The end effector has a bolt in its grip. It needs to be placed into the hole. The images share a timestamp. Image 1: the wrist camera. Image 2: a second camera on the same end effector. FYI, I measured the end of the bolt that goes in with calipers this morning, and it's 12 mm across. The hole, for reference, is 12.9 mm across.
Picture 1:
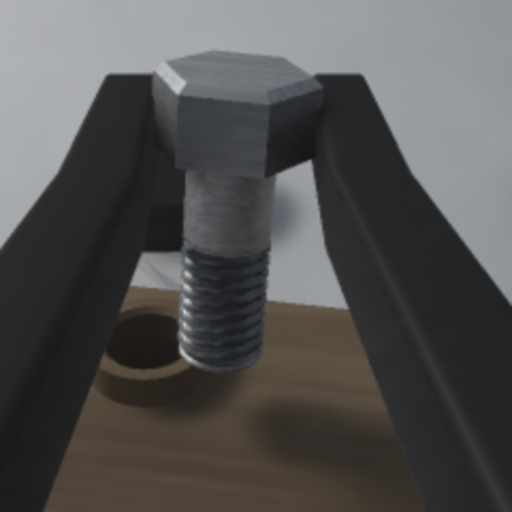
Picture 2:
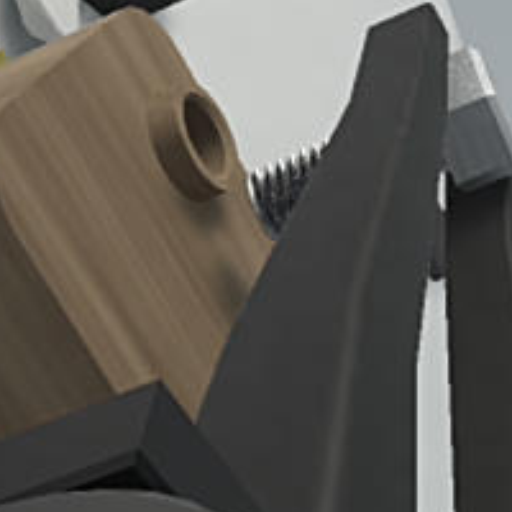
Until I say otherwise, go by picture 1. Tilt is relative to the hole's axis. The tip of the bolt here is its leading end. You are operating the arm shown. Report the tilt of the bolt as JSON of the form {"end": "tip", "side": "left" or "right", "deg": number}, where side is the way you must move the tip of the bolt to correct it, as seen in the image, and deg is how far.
{"end": "tip", "side": "right", "deg": 4}
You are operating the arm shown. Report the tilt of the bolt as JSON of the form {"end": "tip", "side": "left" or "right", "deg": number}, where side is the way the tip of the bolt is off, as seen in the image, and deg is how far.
{"end": "tip", "side": "left", "deg": 4}
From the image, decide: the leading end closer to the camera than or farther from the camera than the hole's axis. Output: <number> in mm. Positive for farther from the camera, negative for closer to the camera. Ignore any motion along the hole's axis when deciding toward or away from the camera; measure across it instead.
-9.4
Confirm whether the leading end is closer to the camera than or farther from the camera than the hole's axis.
closer
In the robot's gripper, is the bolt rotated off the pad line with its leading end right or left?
left
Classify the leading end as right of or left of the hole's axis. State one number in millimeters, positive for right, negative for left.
10.2
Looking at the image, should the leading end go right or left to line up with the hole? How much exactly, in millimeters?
left, 10.2 mm
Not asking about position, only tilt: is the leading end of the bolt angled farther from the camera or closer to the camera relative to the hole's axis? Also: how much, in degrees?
closer, 7 deg
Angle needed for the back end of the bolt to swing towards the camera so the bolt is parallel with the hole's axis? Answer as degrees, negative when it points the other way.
7
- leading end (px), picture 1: [220, 350]
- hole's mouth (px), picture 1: [148, 336]
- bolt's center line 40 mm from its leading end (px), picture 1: [237, 72]
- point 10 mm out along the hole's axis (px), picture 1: [145, 281]
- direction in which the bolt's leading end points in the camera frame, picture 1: [-0.06, 0.94, 0.33]
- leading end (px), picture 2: [260, 207]
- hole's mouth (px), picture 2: [208, 135]
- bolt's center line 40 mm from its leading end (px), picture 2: [500, 107]
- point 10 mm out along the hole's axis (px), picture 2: [264, 111]
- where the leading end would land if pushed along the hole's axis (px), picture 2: [235, 218]
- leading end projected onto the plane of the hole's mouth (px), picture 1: [220, 375]
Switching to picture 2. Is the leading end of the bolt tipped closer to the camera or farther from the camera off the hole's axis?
closer
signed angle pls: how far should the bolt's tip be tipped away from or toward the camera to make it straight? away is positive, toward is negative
+8°
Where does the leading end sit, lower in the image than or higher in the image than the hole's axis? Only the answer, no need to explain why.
lower
